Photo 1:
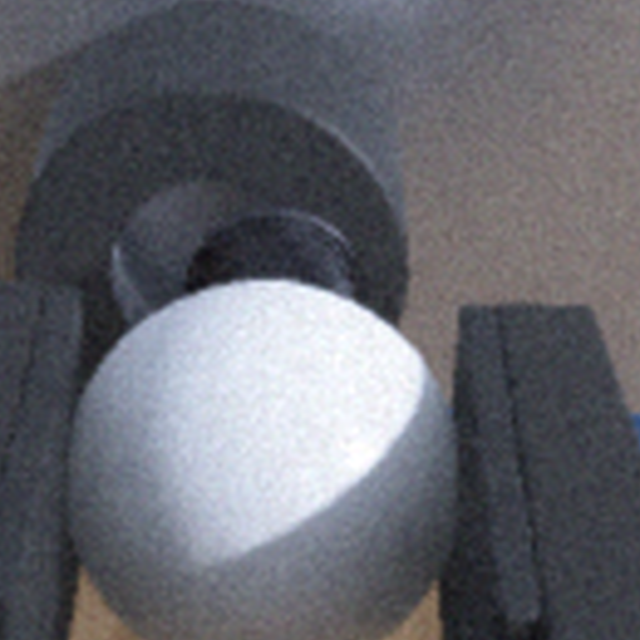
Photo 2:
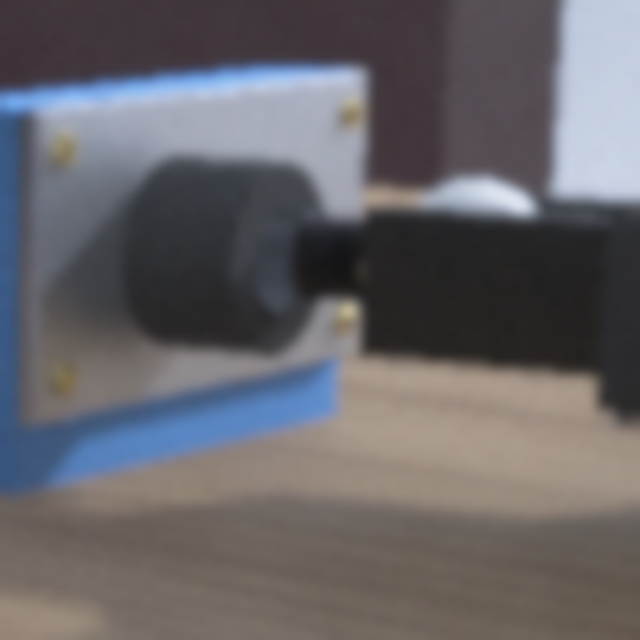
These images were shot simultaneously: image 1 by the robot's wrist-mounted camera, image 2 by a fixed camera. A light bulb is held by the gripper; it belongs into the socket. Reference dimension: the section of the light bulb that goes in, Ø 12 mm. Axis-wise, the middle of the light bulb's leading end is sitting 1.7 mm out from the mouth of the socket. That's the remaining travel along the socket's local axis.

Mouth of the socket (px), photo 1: x=211, y=273
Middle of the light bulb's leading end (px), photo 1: x=274, y=283
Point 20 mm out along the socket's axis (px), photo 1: x=198, y=415
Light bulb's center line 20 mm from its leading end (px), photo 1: x=266, y=430
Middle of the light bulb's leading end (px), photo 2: x=307, y=256
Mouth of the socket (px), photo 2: x=281, y=259
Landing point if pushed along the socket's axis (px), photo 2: x=297, y=255
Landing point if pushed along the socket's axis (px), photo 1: x=274, y=272
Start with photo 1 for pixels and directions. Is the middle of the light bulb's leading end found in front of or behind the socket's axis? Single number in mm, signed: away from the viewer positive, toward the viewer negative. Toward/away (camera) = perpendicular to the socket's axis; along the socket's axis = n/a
0
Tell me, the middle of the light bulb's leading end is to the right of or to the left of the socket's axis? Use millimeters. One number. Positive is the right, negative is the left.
4
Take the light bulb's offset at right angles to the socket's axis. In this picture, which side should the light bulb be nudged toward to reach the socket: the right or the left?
It should be nudged toward the left.
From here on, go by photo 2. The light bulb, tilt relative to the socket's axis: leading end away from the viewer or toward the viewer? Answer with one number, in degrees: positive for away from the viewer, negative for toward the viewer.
0
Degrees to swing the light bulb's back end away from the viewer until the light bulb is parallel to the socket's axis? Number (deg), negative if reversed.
0
